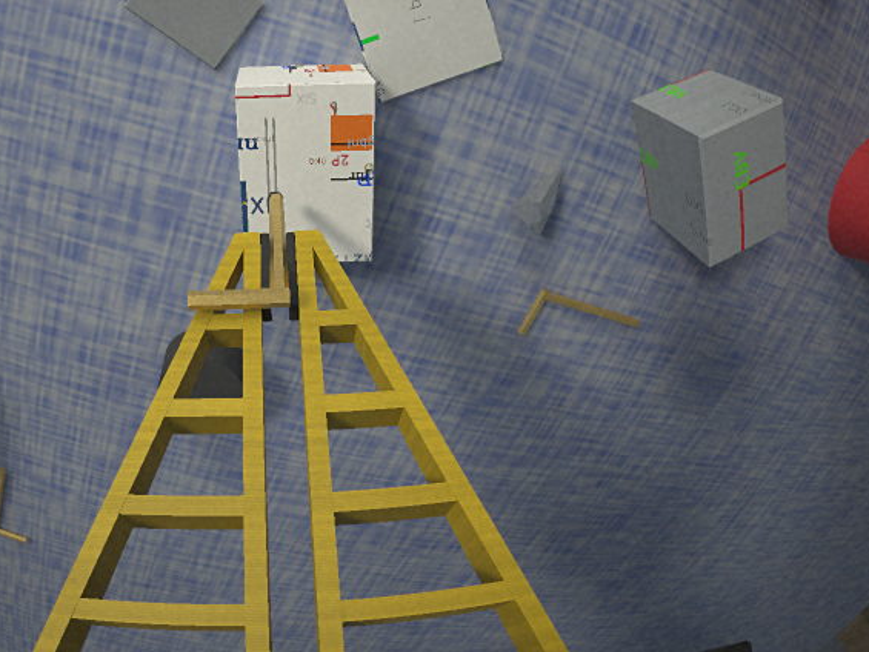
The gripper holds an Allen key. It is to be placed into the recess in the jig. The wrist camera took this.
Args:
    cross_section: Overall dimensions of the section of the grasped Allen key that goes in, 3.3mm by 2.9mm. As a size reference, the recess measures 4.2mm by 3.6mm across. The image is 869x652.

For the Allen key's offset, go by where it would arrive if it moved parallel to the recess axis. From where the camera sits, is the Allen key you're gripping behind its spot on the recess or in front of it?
In front

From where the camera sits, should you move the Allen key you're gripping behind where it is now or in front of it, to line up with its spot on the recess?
Behind

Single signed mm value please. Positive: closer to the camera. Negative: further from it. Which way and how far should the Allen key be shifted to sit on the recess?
-4
